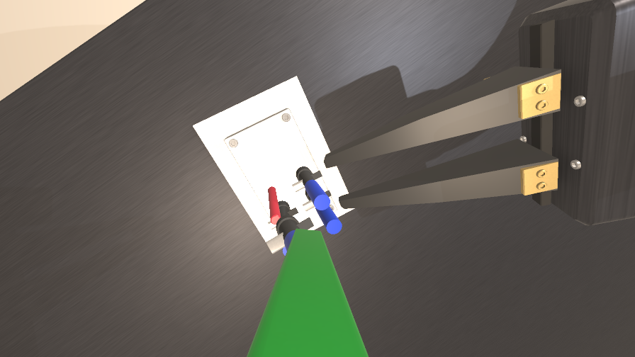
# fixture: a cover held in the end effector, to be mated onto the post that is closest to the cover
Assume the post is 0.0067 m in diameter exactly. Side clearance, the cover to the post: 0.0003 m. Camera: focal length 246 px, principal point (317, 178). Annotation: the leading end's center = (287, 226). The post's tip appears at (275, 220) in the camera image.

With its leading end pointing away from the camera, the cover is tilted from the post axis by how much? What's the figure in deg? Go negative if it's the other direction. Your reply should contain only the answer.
+15.7
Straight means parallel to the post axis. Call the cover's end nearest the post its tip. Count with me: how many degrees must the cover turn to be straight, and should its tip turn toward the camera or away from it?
15.7 degrees, toward the camera.
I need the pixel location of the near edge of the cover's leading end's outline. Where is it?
(285, 215)
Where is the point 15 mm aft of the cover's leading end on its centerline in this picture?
(290, 231)
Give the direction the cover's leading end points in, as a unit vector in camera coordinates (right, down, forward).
[-0.22, 0.01, 0.98]
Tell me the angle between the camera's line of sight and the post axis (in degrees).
25.1
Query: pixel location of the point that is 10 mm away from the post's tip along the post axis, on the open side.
(276, 227)
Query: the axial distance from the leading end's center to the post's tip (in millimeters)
10.3
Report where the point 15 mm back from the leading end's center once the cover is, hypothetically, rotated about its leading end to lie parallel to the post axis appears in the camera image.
(290, 239)
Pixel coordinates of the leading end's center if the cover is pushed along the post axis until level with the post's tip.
(285, 218)
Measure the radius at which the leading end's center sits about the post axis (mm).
6.1
